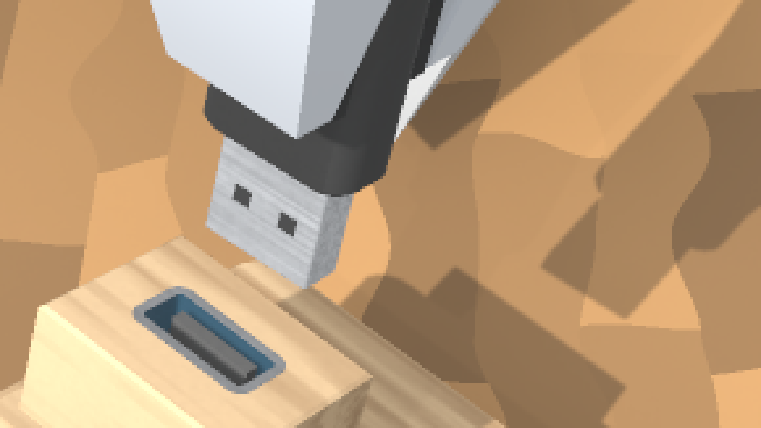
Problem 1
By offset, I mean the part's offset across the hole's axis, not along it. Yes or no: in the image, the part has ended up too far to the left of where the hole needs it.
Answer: No

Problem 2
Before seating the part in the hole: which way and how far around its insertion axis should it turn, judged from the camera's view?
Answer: clockwise 3°

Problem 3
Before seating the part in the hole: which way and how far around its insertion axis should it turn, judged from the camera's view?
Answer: clockwise 3°

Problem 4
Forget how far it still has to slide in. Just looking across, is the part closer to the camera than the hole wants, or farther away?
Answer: farther away
